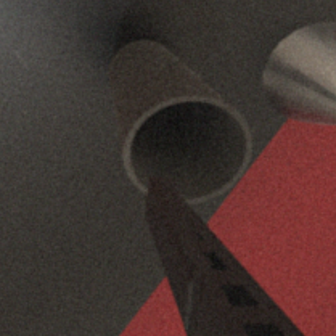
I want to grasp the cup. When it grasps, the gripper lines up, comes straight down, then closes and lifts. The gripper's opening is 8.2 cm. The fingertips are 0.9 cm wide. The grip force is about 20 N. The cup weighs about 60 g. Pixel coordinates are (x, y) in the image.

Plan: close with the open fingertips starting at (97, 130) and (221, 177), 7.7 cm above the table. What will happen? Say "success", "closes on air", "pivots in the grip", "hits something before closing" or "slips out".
success
